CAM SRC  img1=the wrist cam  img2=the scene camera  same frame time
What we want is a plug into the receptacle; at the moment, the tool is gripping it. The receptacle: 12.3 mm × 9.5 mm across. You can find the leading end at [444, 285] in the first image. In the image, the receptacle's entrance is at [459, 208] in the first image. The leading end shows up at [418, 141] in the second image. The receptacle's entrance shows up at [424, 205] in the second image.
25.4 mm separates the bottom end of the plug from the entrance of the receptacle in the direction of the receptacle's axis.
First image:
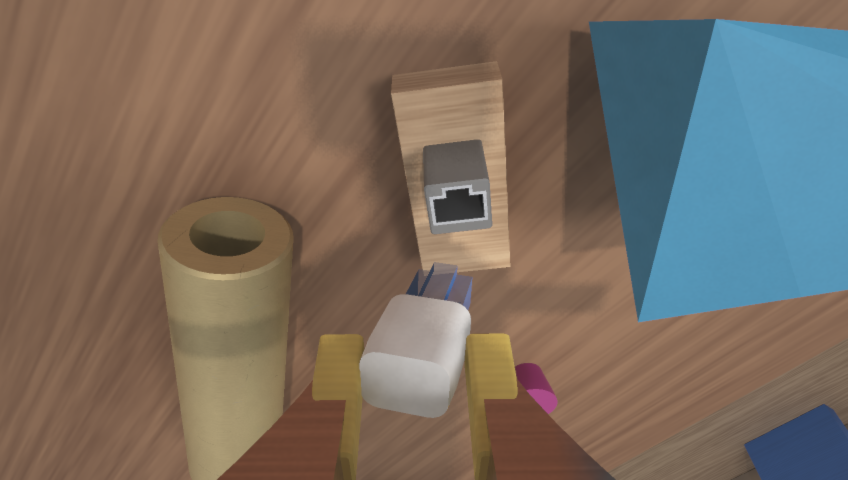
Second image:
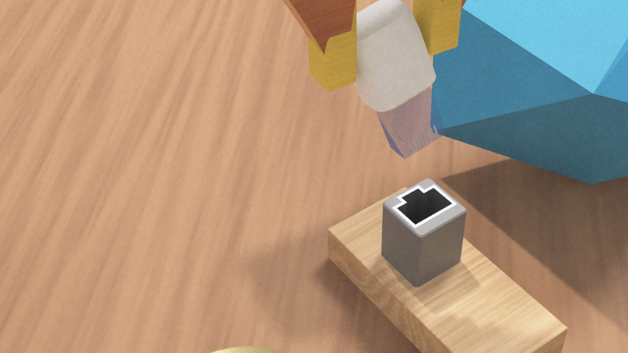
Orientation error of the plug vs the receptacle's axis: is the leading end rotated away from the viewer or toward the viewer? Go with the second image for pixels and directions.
toward
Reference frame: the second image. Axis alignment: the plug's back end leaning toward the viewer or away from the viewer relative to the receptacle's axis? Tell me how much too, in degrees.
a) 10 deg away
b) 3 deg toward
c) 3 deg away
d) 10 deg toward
c
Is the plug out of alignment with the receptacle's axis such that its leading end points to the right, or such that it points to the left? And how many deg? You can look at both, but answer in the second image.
right, 20 deg
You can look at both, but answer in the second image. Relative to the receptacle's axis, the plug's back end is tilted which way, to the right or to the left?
left
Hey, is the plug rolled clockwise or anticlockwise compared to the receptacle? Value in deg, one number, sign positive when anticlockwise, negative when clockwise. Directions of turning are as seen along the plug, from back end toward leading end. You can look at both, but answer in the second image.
-8
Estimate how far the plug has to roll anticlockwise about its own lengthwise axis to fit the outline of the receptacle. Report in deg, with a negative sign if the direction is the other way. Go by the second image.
8
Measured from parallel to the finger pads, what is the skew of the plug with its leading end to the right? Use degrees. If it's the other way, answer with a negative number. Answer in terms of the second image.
14
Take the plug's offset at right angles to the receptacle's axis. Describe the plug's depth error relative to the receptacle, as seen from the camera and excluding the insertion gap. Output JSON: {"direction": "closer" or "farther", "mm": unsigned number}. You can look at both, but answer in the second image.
{"direction": "closer", "mm": 4.4}
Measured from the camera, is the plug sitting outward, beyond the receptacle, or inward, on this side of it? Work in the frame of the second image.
Inward
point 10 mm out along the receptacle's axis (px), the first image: [461, 233]
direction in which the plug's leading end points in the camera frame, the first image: [0.23, -0.41, 0.88]
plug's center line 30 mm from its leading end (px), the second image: [377, 32]
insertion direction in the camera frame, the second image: [0.03, 0.72, 0.69]
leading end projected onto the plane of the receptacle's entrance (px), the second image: [413, 217]
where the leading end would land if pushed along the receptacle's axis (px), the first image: [440, 215]
